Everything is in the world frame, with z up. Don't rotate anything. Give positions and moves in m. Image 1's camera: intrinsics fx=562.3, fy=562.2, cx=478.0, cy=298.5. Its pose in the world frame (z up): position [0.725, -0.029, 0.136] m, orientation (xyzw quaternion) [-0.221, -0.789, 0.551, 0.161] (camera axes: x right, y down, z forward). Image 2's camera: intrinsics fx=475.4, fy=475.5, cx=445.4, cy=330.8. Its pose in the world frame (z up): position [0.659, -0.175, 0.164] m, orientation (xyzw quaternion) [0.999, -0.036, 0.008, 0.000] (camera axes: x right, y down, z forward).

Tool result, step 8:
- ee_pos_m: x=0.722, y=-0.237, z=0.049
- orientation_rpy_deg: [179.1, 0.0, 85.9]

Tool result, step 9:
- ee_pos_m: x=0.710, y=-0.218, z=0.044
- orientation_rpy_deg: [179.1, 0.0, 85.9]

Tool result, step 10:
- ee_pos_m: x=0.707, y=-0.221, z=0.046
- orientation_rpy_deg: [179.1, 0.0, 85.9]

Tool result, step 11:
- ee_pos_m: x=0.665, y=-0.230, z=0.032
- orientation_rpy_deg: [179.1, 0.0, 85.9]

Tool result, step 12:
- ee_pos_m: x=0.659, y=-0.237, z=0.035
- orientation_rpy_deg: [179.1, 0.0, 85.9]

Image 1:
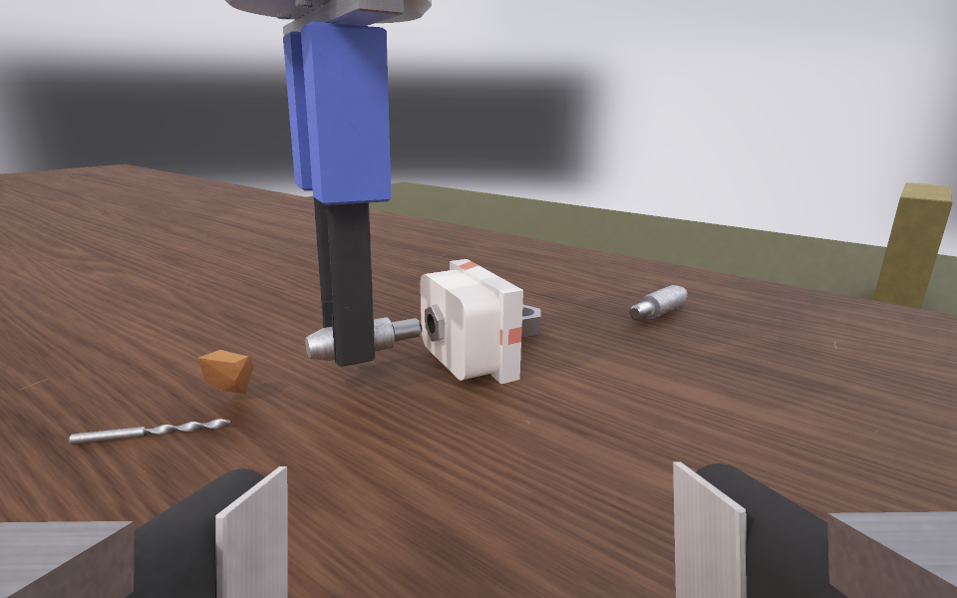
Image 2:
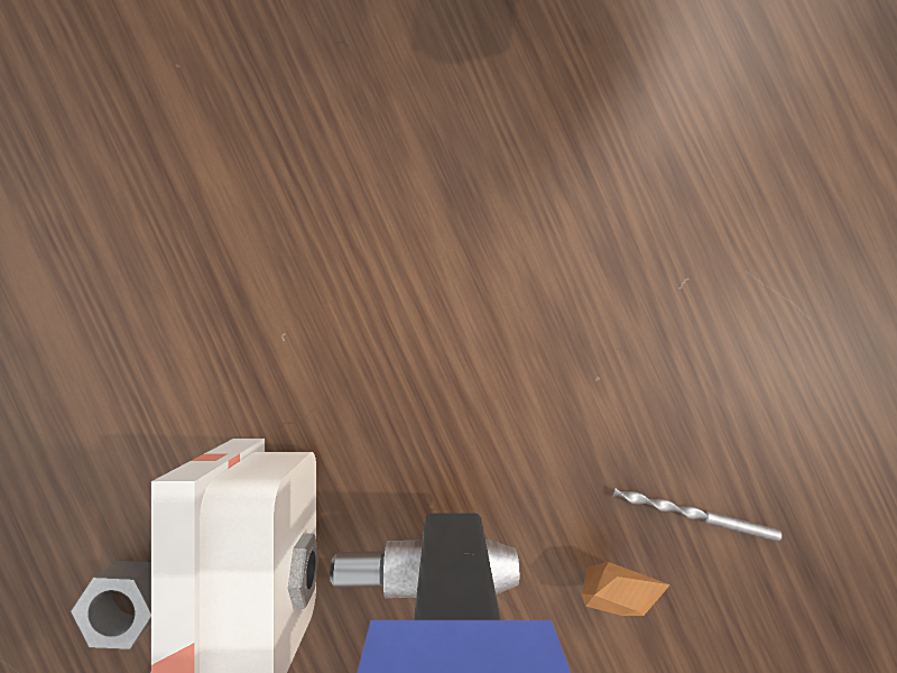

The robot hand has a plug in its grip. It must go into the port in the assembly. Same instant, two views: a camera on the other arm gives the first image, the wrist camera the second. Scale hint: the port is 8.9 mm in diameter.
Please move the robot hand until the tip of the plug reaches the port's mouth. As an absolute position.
x=0.654, y=-0.236, z=0.036
